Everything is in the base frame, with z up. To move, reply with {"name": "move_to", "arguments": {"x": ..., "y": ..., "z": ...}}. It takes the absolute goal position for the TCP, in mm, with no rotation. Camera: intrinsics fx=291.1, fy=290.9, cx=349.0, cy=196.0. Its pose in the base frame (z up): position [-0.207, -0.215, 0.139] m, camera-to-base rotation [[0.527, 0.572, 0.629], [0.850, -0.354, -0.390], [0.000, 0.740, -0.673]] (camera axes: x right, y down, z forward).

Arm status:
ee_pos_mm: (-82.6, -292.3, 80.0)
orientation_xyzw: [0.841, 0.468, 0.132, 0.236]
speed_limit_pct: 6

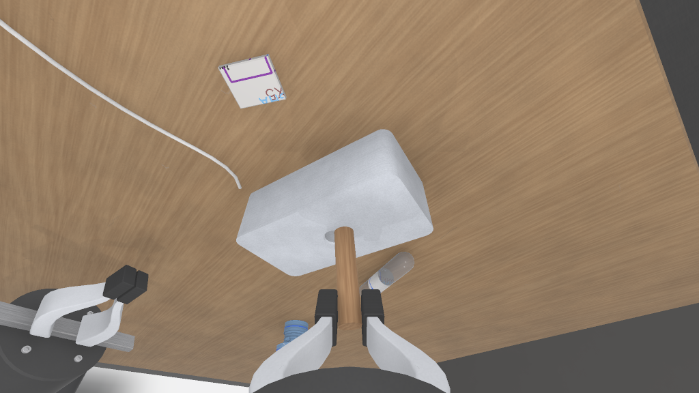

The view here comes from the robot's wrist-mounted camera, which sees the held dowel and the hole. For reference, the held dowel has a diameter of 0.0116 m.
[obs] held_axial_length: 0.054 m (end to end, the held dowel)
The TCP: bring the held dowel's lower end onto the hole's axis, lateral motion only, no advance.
{"name": "move_to", "arguments": {"x": -79.6, "y": -300.1, "z": 80.0}}

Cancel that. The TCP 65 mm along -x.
{"name": "move_to", "arguments": {"x": -147.6, "y": -292.3, "z": 80.0}}
